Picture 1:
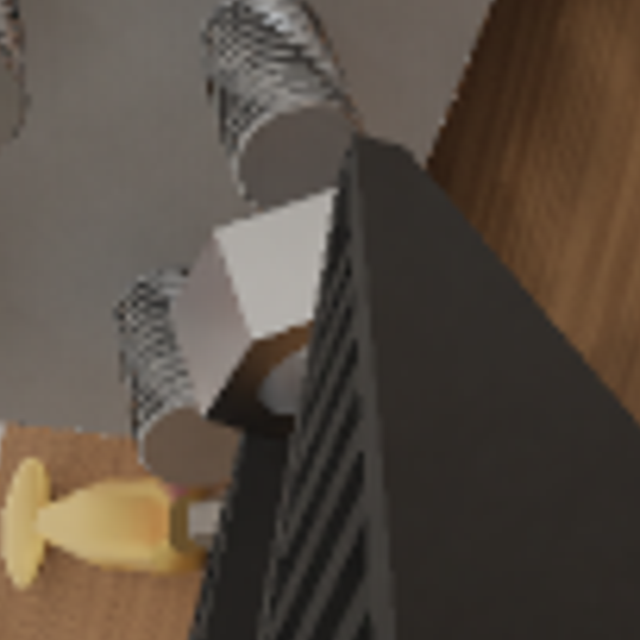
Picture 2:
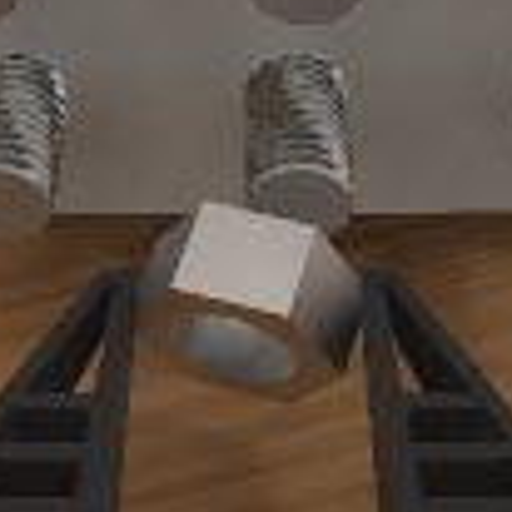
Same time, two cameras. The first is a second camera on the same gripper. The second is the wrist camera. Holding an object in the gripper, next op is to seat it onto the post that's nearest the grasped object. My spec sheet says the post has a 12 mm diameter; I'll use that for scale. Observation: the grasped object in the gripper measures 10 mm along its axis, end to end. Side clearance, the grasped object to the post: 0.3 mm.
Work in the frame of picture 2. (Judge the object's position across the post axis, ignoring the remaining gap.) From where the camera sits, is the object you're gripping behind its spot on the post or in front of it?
In front
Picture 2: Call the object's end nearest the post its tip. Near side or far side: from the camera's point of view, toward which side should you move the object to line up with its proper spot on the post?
Far side
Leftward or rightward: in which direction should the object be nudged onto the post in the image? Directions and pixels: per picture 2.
Rightward
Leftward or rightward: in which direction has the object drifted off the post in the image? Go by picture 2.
Leftward
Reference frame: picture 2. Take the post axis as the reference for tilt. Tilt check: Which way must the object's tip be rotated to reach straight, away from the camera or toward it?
The tip must be rotated 13° away from the camera.
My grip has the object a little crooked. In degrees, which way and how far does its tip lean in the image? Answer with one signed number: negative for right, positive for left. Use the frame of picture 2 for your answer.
-17°
